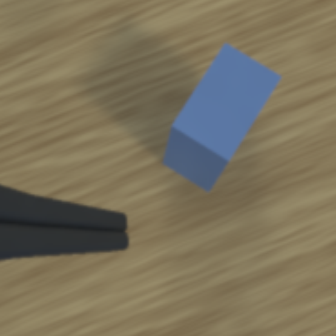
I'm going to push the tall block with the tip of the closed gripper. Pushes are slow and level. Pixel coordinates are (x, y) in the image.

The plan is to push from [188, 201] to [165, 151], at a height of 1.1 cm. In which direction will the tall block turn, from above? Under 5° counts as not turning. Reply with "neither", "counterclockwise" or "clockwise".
clockwise
